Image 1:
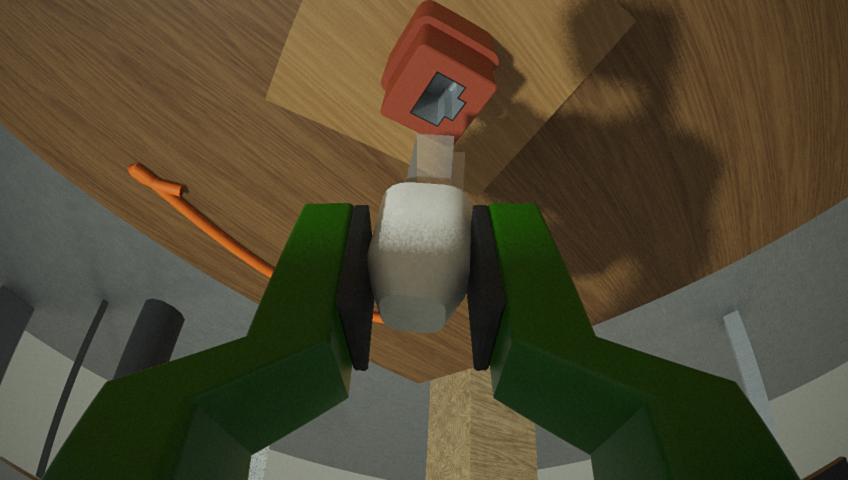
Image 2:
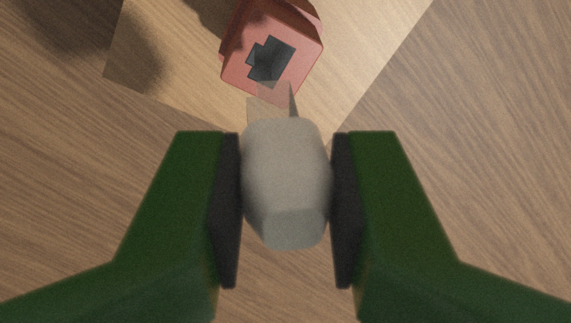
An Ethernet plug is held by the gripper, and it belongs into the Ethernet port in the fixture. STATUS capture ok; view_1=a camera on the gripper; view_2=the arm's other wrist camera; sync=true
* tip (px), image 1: (434, 160)
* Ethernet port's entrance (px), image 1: (437, 100)
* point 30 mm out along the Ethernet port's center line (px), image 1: (433, 183)
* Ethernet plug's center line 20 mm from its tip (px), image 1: (423, 238)
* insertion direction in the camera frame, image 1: [0.05, -0.73, 0.68]
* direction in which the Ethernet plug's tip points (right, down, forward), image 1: [0.11, -0.71, 0.70]
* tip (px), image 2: (273, 105)
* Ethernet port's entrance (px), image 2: (271, 63)
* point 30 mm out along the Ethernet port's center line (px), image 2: (274, 122)
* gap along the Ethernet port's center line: 23.4 mm
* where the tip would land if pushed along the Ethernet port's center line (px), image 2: (270, 62)
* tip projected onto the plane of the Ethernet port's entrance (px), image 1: (437, 100)

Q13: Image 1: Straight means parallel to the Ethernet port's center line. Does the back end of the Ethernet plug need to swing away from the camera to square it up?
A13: Yes

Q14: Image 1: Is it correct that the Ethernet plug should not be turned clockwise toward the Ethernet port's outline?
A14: No

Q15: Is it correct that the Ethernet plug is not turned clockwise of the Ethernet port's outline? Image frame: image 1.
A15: Yes

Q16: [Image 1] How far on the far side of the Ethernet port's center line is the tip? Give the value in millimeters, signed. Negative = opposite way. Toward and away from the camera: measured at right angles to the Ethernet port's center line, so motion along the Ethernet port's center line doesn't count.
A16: 0.1

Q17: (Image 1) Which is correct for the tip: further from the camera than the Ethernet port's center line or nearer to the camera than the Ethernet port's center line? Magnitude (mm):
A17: 0.1 mm further

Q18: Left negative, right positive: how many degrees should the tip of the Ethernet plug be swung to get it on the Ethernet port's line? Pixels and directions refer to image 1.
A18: -3°

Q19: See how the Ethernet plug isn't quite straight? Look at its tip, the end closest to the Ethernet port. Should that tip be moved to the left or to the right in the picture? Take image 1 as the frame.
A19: Left

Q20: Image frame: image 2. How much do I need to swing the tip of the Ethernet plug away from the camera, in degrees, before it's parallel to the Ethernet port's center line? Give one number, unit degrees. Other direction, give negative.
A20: 2

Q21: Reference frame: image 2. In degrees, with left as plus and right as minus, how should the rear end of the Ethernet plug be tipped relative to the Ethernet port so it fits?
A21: +3°

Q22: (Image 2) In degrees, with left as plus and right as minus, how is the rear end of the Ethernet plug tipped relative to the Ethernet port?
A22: -3°
